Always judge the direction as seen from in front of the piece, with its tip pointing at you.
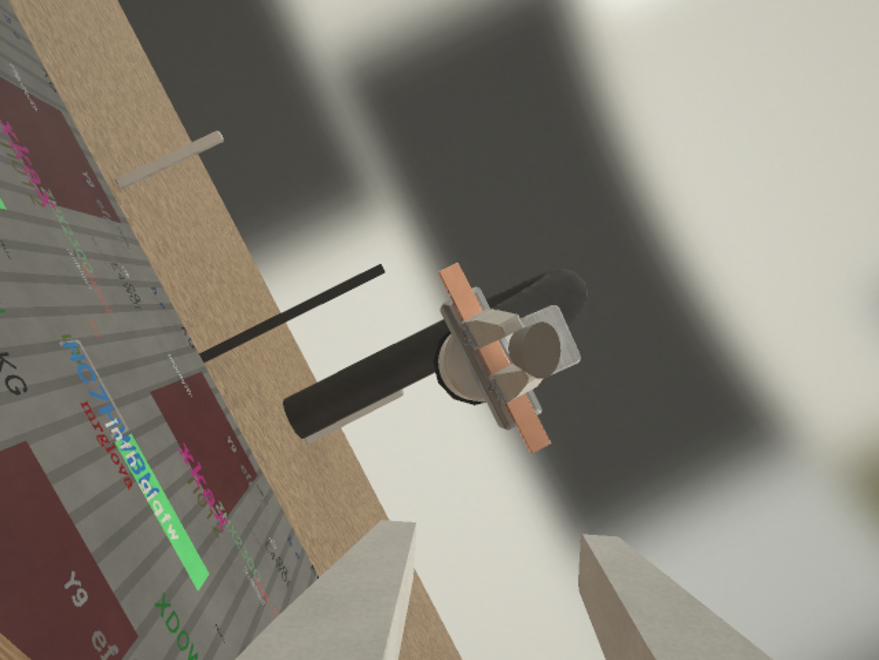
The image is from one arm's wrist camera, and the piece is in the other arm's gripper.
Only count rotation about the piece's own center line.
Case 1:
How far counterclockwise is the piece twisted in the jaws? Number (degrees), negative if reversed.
-30

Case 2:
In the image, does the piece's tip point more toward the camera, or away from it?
Toward
